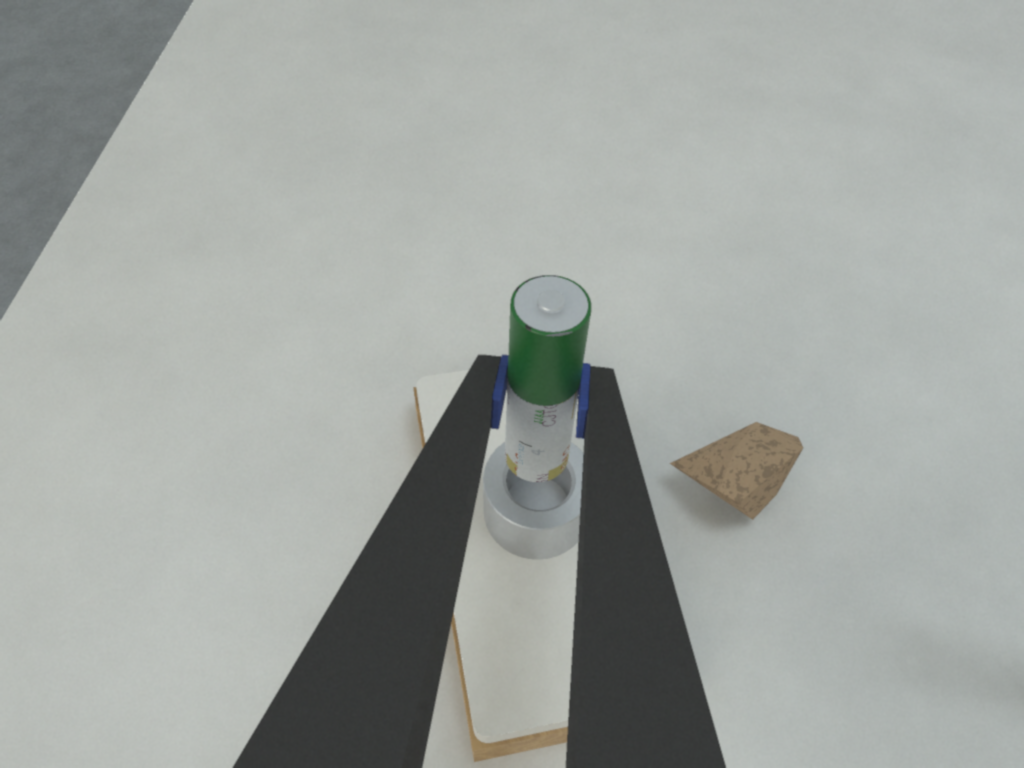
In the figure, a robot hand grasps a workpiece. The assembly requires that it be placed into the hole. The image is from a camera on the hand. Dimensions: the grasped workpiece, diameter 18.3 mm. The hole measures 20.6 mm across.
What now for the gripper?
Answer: Move the workpiece 0.14 cm to the right and 0.50 cm further from the camera. Then push it straight in.

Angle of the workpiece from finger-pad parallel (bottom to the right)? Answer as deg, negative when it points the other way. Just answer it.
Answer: 0
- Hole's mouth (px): x=539, y=478
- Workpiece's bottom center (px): x=536, y=454
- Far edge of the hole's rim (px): x=541, y=450
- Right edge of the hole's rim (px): x=572, y=481
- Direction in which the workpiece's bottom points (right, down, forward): [-0.03, 0.59, 0.81]
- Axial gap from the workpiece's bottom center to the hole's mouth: 2.21 cm
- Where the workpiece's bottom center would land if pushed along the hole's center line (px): x=533, y=492
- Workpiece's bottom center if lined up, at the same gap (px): x=542, y=440
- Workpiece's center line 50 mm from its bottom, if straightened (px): x=545, y=345
